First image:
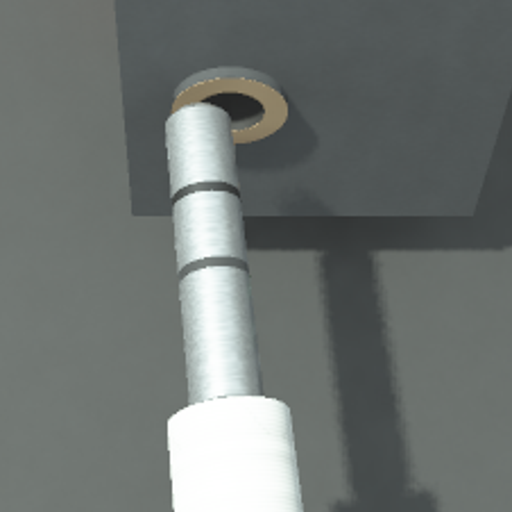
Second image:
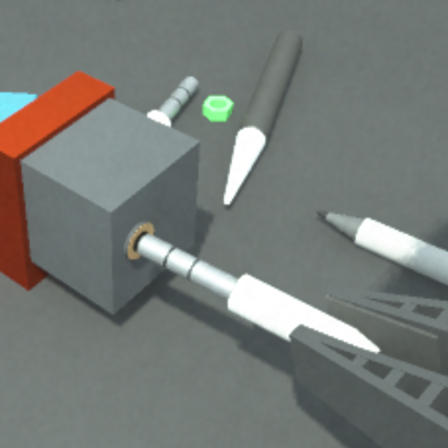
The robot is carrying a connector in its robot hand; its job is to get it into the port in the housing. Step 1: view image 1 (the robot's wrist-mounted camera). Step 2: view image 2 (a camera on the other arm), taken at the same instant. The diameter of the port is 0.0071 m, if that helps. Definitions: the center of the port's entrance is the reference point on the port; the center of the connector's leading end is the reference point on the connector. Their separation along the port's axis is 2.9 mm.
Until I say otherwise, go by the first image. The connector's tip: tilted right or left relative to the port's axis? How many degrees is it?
left, 6°
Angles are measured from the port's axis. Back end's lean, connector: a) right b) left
a
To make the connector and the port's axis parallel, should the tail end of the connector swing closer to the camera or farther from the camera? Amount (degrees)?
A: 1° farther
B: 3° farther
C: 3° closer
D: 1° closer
C
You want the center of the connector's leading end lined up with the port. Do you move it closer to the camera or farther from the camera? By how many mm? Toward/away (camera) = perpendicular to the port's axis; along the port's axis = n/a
farther, 4 mm
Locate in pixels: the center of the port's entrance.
(229, 112)
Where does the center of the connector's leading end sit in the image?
(197, 114)
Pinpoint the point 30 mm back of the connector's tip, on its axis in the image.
(228, 419)
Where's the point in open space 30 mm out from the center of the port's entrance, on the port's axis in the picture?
(231, 399)
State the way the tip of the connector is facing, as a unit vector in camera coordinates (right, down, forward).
[-0.12, -0.81, 0.57]
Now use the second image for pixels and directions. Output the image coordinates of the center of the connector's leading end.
(141, 242)
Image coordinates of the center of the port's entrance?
(140, 241)
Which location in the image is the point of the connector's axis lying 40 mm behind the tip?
(272, 310)
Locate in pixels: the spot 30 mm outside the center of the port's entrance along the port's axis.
(228, 293)
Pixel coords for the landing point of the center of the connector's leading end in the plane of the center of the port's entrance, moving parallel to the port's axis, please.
(133, 237)
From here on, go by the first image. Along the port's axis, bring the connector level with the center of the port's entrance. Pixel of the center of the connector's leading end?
(197, 89)
